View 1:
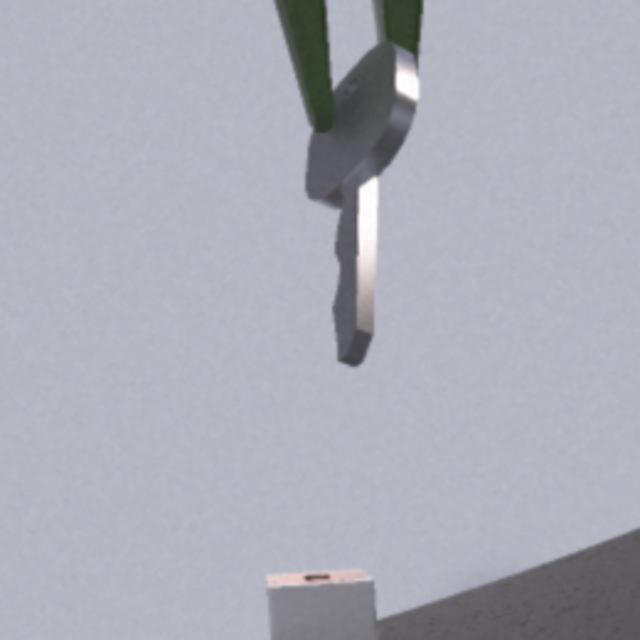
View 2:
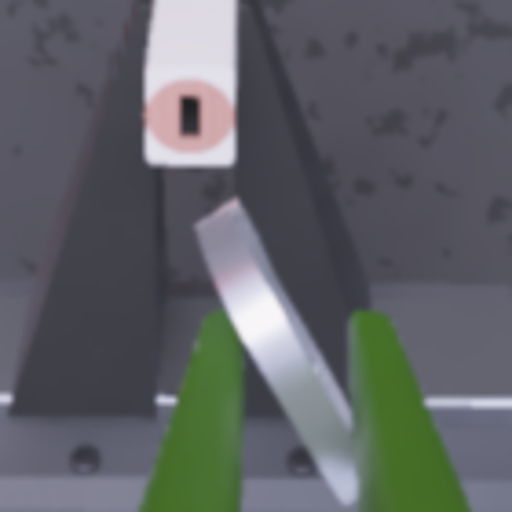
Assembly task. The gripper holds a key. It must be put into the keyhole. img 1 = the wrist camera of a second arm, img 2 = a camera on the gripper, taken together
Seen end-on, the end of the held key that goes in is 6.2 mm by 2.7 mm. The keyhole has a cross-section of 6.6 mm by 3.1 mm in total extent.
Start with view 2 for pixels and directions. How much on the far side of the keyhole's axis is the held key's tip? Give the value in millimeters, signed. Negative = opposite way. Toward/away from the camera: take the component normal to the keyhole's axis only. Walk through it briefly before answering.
View 2: leading end at (231, 211), keyhole at (189, 116)
View 1: leading end at (350, 361), keyhole at (317, 577)
Let g be the gap along the axis, d the offset away from view 2's camera, and s the offset to the right in view 2
s ≈ 5.9 mm
In view 2 it looks 10.7 mm out along the axis: 0.55 g + 0.83 d - 0.02 s = 10.7
In view 1 it looks 26.6 mm out along the axis: 1.0 g - 0.09 d = 26.6
Solving: g = 26.2 mm, d = -4.3 mm
So: -4.3

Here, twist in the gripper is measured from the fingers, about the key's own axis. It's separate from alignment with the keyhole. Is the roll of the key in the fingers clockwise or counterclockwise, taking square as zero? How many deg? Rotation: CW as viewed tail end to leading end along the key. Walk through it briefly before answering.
Across its leading end, its midline runs from (221, 217) to (240, 205)
Square in the fingers, that would run from (220, 211) to (242, 210)
So it's rolled about 30° counterclockwise
So: 30 degrees counterclockwise

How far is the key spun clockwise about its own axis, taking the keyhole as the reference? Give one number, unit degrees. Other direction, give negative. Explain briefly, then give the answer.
Across its leading end, its midline runs from (221, 217) to (240, 205)
Matched to the keyhole, that would run from (220, 211) to (242, 210)
So it's rolled about 29° counterclockwise
So: -29

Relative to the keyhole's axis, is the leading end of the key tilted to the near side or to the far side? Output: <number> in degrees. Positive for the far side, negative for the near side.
21

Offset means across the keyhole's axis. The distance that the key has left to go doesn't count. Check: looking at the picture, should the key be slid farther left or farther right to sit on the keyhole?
Farther left

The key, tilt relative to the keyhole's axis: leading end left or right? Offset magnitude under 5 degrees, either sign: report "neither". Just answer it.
left
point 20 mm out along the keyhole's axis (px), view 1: (307, 410)
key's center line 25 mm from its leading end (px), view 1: (355, 211)
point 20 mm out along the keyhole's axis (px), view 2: (183, 206)
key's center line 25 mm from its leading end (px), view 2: (259, 280)
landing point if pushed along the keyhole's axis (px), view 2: (234, 91)
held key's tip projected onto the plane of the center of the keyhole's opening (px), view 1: (364, 571)

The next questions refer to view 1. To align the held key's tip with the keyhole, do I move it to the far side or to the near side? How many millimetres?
4.6 mm to the near side

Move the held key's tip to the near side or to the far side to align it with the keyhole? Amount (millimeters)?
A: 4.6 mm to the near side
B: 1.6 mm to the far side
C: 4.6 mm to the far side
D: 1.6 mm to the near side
A
